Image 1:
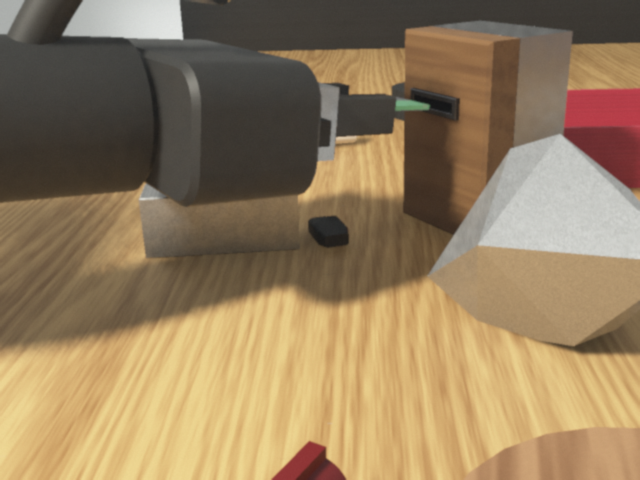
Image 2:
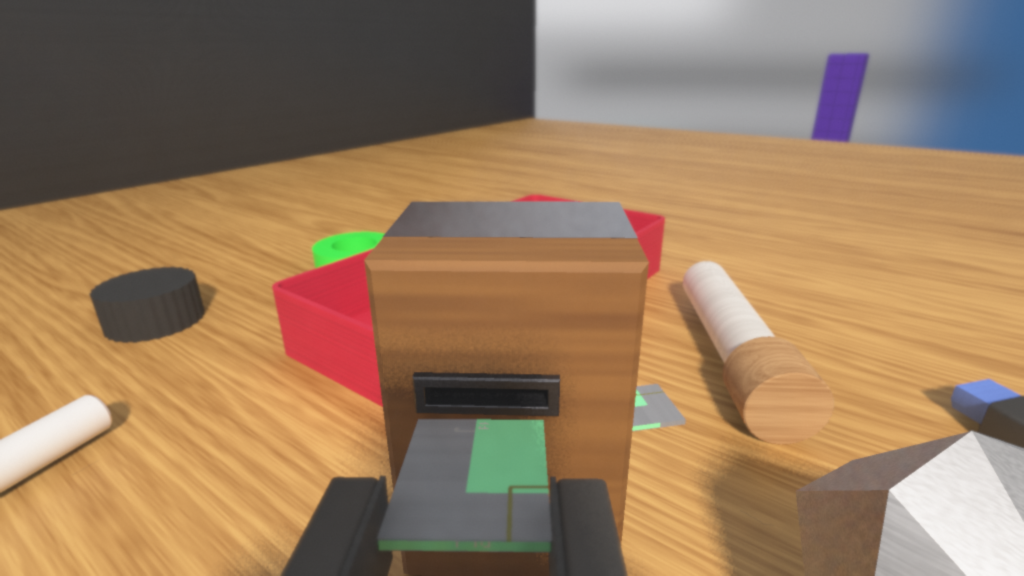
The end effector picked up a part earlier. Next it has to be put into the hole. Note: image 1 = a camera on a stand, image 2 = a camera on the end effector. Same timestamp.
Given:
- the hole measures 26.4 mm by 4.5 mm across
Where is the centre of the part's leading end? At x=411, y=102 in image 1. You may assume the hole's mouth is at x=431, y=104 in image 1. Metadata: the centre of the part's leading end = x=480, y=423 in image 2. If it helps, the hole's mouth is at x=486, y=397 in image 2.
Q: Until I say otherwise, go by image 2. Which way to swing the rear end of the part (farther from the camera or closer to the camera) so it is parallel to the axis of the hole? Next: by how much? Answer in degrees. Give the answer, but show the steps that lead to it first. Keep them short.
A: Leading end at x=480, y=423
30 mm back along its center line: x=465, y=535
If it were straight, that would be at x=460, y=554
The difference has a component of 18.2 px closer to the camera
At about 5.09 px/mm, that's 18.2 / 5.09 = 3.6 mm
Its rear end leans asin(3.6 / 30) = 7° that way, so its leading end points farther from the camera
Answer: farther, 7°
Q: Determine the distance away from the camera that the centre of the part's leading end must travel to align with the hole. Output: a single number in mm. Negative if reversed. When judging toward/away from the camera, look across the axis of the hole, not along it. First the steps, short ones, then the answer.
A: Image 2: leading end at x=480, y=423, hole at x=486, y=397
Image 1: leading end at x=411, y=102, hole at x=431, y=104
Let g be the gap along the axis, d the offset away from image 2's camera, and s the offset to the right in image 2
s ≈ -0.3 mm
In image 2 it looks 5.0 mm out along the axis: 0.58 g + 0.82 d = 5.0
In image 1 it looks -2.0 mm across the axis (down is positive): 0.91 d + 0.42 s = -2.0
Solving: g = 11.5 mm, d = -2.1 mm
Answer: 2.1
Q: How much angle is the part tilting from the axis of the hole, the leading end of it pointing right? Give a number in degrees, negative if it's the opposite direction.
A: -1
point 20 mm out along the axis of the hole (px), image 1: x=395, y=110
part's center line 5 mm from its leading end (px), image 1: x=402, y=103
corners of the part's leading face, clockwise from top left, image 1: x=393, y=96, x=429, y=104, x=429, y=109, x=393, y=100
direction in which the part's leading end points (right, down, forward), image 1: [0.83, -0.12, 0.55]
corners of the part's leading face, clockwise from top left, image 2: x=418, y=418, x=543, y=419, x=543, y=429, x=419, y=428
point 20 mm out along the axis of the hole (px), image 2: x=476, y=462
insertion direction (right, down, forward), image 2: [0.05, -0.41, 0.91]
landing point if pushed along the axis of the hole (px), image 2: x=486, y=389
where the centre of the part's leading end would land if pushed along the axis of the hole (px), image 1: x=432, y=99
